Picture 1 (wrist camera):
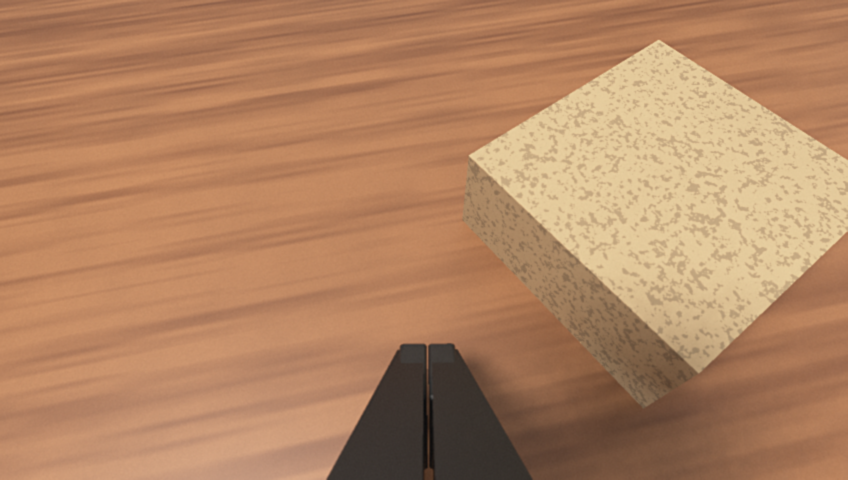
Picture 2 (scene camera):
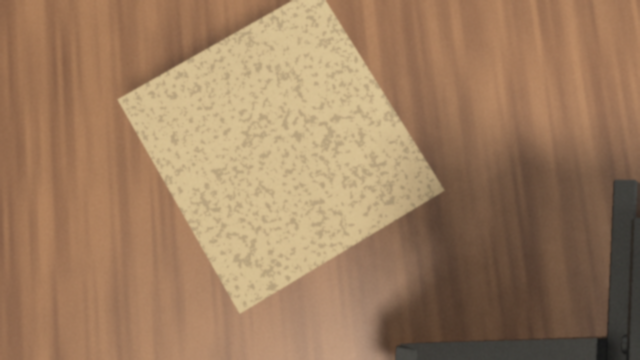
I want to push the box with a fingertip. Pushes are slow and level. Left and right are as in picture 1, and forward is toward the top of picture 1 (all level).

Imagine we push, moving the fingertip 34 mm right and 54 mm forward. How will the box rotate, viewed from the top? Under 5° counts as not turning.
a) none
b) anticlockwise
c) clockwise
c

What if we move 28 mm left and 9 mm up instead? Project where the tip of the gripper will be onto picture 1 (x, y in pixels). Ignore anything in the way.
[305, 365]

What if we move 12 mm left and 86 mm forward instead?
[391, 117]

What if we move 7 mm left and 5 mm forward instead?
[398, 357]
